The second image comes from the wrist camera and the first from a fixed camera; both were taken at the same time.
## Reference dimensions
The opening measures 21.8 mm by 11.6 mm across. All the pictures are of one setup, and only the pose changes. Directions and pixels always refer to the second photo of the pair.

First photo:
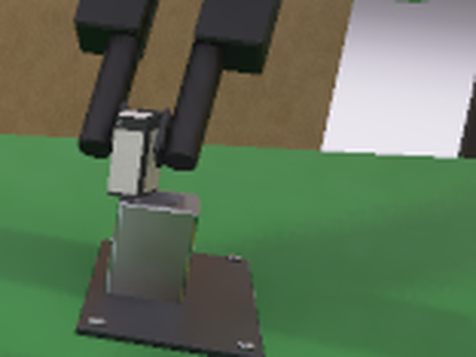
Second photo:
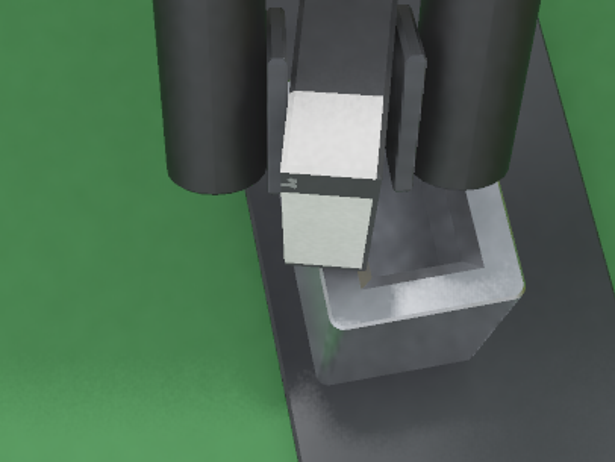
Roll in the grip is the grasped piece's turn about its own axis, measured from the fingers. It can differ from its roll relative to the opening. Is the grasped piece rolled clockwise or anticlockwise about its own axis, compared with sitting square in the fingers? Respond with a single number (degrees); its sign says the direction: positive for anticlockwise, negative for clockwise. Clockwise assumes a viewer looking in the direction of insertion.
-6.8
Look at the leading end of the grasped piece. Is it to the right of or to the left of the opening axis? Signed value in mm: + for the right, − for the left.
-8.1
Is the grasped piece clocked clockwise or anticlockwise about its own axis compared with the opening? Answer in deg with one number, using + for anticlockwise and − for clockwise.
-16.6
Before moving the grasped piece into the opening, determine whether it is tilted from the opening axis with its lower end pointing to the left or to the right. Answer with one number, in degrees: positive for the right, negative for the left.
+2.4
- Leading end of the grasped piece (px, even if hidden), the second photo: x=332, y=194
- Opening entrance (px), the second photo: x=401, y=184
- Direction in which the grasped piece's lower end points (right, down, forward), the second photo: [0.07, 0.22, 0.97]

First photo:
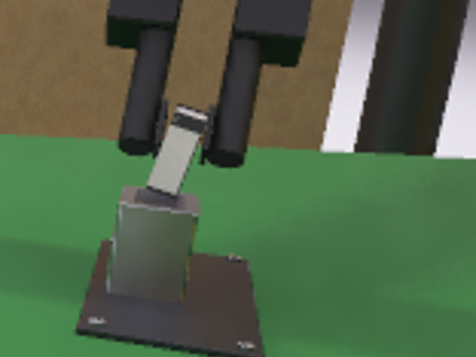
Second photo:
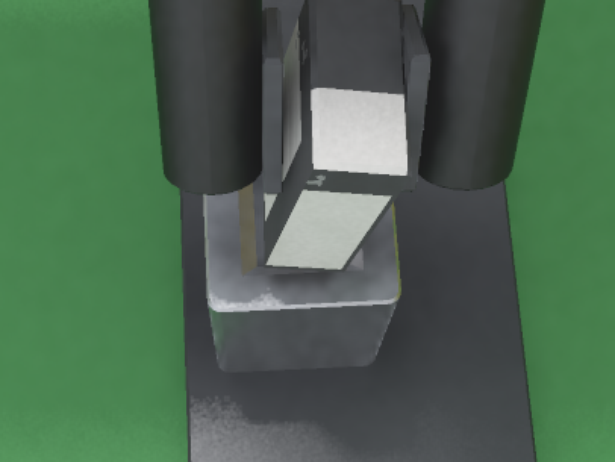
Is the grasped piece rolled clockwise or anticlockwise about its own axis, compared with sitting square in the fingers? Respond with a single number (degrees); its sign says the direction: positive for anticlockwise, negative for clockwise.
+0.1
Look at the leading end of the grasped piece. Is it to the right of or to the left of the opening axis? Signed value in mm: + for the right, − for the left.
+0.7
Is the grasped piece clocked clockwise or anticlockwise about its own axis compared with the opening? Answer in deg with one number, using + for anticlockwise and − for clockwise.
-2.1
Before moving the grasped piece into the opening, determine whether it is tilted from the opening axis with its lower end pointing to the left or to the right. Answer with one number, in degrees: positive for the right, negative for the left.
-10.8
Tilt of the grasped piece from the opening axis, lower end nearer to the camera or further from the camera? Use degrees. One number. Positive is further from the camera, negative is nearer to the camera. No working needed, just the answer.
-2.0
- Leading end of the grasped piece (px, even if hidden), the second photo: x=301, y=197
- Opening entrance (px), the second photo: x=297, y=180
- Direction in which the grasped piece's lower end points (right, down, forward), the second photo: [-0.16, 0.24, 0.96]

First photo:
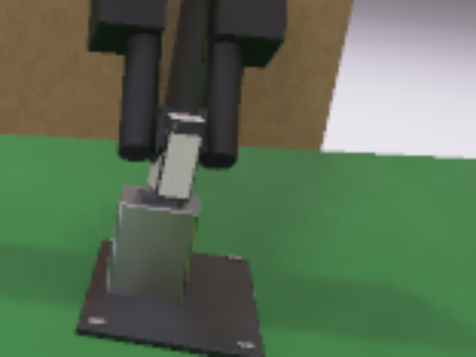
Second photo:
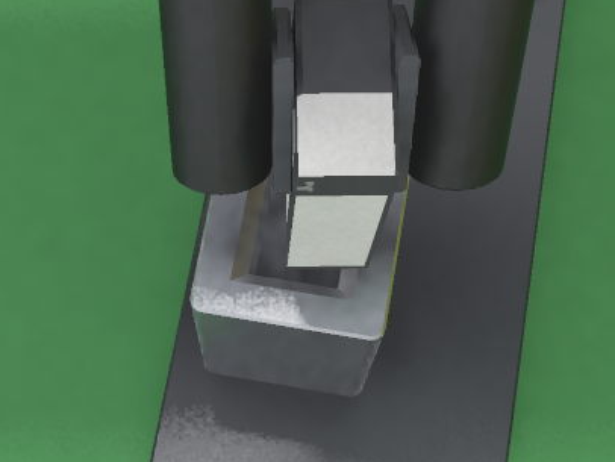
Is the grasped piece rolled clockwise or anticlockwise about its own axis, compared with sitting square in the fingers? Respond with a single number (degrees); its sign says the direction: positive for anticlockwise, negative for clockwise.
0.0
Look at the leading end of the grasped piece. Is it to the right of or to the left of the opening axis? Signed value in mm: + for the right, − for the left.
+2.1
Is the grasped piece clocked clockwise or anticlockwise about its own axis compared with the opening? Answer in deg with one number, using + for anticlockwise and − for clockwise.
+10.8
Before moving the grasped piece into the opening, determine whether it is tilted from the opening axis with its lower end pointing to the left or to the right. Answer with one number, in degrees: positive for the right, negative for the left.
-1.3
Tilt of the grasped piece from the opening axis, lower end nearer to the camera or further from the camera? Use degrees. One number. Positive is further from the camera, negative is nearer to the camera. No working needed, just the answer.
+0.2
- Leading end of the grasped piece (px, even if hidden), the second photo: x=325, y=195
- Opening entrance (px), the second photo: x=308, y=197
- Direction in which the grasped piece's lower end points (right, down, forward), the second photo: [0.01, 0.22, 0.98]

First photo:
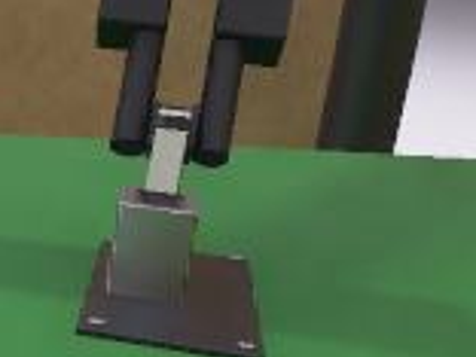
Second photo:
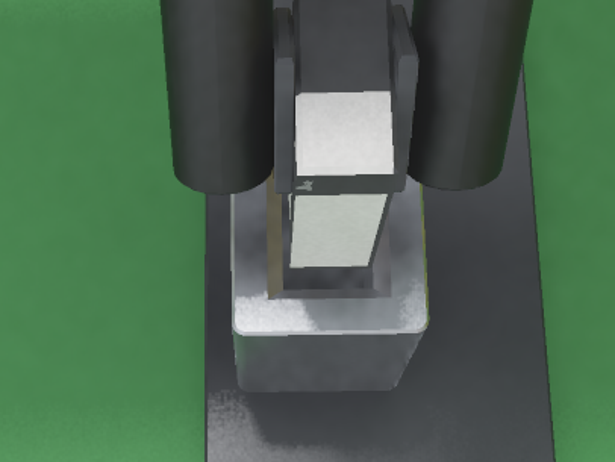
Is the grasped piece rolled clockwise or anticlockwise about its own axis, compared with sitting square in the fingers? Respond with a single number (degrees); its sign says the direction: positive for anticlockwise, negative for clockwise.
0.0
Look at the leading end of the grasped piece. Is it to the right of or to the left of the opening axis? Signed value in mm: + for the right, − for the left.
0.0
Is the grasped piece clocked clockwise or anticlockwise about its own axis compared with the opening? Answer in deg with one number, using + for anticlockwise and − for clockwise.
0.0
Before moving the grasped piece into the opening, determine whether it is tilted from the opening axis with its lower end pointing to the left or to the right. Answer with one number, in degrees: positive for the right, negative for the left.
0.0
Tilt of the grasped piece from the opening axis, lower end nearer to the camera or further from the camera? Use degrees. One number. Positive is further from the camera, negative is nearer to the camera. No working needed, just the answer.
0.0
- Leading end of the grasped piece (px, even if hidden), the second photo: x=328, y=195
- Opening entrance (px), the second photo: x=327, y=204
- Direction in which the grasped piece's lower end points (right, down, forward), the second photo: [0.03, 0.23, 0.97]
